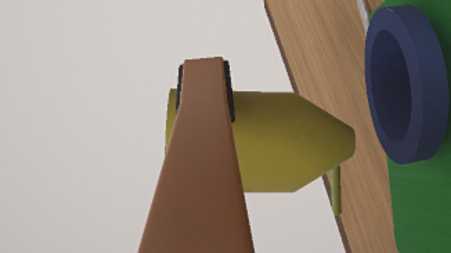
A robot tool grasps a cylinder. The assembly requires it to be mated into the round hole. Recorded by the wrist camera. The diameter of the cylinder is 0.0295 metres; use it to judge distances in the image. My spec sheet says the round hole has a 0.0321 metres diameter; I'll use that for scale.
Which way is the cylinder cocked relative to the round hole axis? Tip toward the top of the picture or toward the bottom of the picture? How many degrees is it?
8° down
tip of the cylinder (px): [351, 142]
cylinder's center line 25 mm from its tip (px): [268, 142]

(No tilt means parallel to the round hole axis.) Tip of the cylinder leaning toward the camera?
No
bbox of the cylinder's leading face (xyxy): [346, 127, 355, 157]
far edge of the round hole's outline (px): [372, 91]
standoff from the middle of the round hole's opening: 10 mm

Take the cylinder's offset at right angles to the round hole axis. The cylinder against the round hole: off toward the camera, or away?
away
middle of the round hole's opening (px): [388, 86]

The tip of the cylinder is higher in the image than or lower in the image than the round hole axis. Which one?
lower

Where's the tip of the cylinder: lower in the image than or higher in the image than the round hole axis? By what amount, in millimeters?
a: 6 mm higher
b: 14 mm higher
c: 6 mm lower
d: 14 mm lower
d
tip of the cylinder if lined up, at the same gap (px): [355, 91]
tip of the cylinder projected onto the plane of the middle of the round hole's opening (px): [382, 137]
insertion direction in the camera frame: [0.99, -0.10, 0.00]
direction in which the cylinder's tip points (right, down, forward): [1.00, 0.04, 0.02]
